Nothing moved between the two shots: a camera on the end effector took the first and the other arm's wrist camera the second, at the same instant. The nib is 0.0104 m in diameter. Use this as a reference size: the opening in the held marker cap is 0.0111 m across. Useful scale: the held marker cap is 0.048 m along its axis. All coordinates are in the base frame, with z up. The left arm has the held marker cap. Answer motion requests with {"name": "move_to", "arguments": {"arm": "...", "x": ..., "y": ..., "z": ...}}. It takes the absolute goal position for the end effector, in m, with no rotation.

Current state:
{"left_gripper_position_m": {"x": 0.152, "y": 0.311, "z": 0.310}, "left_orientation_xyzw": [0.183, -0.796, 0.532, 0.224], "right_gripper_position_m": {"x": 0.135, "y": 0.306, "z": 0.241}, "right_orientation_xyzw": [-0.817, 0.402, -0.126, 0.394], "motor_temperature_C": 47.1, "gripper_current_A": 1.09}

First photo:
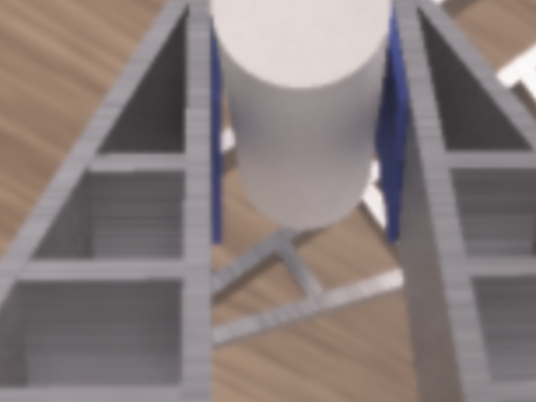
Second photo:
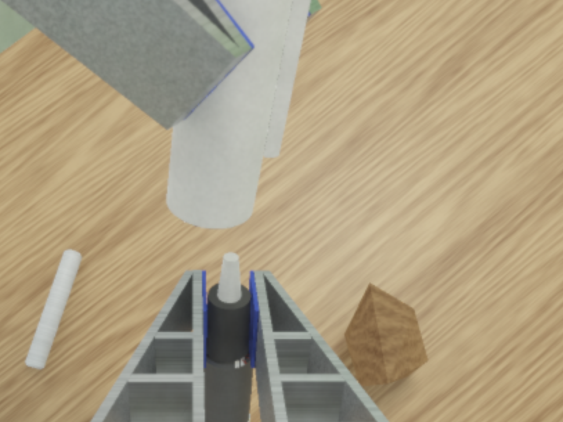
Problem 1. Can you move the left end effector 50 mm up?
{"name": "move_to", "arguments": {"arm": "left", "x": 0.152, "y": 0.311, "z": 0.360}}
